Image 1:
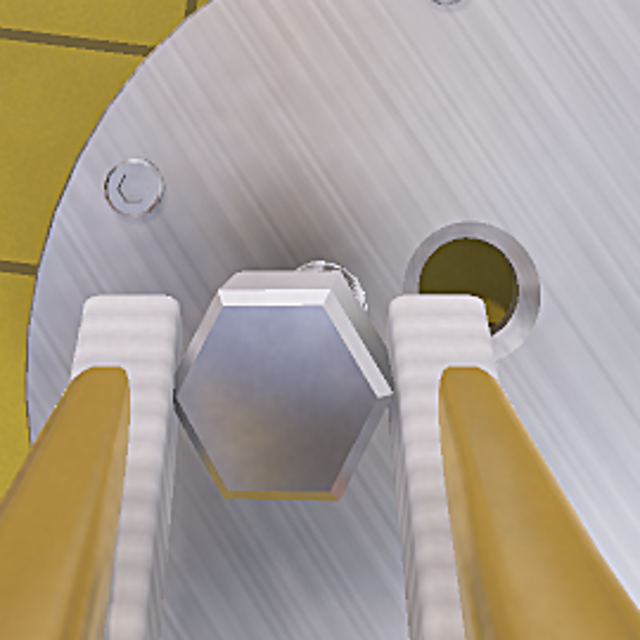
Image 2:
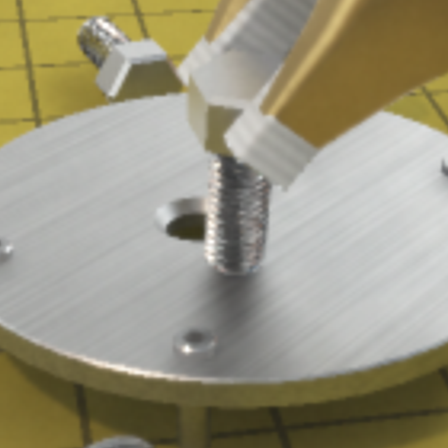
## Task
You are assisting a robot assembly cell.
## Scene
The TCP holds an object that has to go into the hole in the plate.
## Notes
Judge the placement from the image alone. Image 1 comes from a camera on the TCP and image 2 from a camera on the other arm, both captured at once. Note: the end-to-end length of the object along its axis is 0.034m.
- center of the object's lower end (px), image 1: [322, 306]
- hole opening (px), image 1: [471, 292]
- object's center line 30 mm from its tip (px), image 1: [282, 383]
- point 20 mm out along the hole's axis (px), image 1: [511, 332]
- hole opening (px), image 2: [198, 218]
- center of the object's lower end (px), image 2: [234, 256]
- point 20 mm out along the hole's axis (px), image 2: [198, 111]
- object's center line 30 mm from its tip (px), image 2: [246, 97]
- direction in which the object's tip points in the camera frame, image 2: [-0.08, 0.86, 0.51]
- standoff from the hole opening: 1.8 mm
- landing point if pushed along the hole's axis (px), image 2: [234, 265]
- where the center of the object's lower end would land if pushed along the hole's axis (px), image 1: [321, 303]
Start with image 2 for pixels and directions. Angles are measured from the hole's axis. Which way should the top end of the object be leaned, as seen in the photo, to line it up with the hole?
Left
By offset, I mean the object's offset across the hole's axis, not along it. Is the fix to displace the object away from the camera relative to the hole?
Yes
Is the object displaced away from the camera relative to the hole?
No
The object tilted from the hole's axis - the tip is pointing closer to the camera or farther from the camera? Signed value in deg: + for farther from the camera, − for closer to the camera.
7.7
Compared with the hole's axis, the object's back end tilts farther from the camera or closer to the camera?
closer
